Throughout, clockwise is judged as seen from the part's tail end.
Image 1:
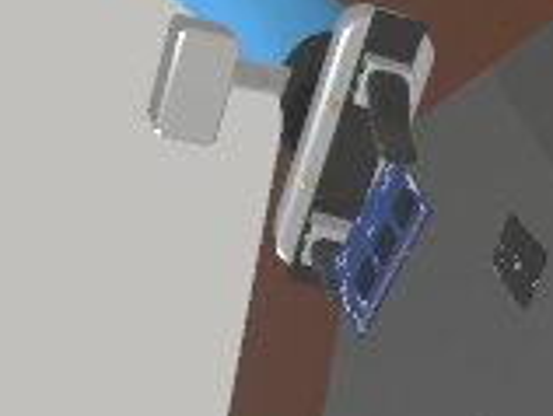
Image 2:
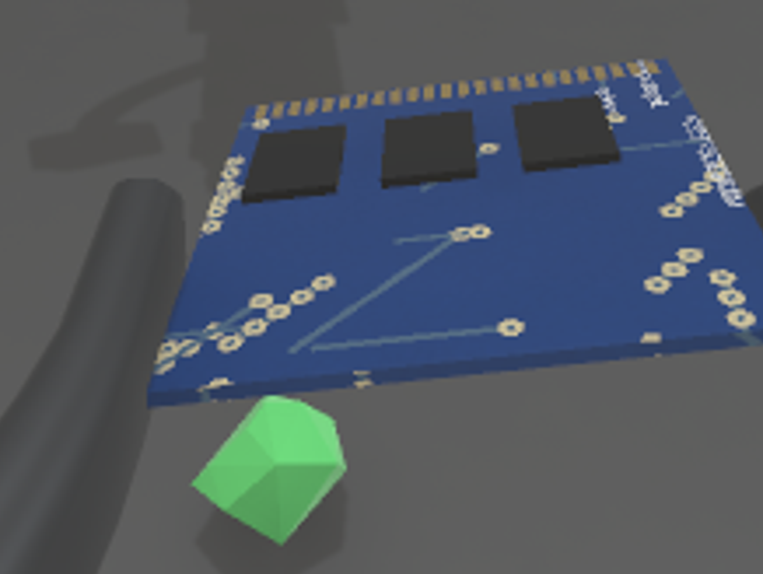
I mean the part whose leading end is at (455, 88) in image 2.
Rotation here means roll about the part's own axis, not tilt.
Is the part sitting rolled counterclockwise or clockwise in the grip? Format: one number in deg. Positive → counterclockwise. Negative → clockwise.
8

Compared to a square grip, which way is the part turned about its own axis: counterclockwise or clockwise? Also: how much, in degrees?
counterclockwise, 8°
